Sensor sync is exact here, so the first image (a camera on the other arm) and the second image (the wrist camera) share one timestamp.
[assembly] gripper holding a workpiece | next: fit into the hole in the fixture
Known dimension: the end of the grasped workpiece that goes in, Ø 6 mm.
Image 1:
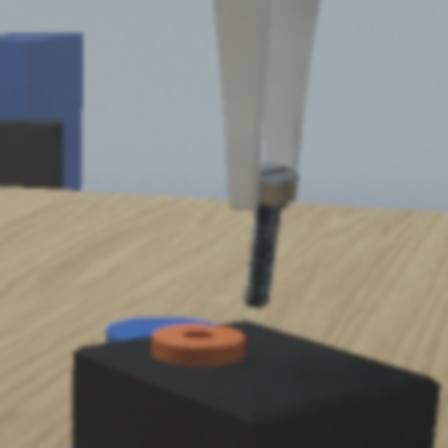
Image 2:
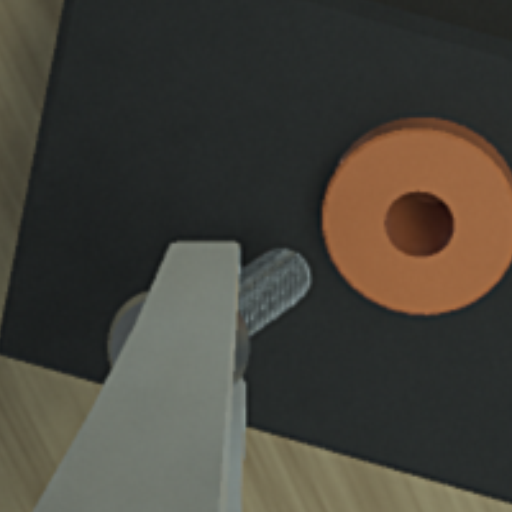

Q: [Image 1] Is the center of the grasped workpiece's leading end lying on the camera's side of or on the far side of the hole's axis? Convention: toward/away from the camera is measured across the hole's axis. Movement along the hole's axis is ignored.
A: Camera's side

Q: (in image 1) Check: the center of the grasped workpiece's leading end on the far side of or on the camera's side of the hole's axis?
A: Camera's side

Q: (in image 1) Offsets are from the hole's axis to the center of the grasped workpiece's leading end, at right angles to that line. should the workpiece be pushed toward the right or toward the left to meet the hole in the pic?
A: toward the left

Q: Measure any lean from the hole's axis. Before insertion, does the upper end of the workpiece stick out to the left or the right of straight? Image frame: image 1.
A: right

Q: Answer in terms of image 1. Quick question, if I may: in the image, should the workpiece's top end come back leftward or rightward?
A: It should come back 3° leftward.

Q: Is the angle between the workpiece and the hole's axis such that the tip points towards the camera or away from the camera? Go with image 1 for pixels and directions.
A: Away

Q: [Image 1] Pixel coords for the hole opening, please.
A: [198, 334]

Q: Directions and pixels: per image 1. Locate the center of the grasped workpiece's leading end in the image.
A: [255, 303]

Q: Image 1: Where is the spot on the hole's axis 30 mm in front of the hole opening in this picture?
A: [205, 202]

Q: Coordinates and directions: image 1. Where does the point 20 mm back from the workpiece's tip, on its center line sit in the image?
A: [266, 218]

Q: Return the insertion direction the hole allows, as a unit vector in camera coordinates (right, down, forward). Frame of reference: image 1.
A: [0.00, 0.93, 0.37]

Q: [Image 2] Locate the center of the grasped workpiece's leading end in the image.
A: [284, 275]

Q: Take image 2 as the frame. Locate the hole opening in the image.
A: [419, 224]

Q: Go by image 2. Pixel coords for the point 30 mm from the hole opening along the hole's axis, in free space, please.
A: [388, 339]

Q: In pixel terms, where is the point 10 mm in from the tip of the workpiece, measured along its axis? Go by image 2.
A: [250, 298]

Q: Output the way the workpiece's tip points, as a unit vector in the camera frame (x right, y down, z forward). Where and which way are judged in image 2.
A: [0.27, -0.19, 0.94]

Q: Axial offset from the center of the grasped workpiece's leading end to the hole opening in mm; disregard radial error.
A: 9 mm

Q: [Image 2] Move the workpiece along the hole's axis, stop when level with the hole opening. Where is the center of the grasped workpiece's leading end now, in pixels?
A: [298, 245]

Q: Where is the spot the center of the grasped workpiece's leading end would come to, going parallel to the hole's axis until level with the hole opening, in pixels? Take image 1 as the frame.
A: [253, 342]

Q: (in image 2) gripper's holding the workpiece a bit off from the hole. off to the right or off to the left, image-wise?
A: to the left

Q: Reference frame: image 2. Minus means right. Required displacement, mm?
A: -11 mm
